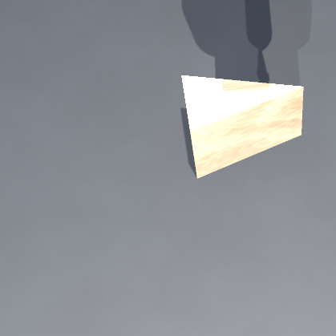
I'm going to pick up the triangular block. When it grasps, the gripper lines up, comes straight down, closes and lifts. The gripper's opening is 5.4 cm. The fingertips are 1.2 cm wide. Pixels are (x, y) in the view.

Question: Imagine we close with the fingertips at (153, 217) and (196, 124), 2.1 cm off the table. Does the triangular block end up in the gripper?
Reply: No.
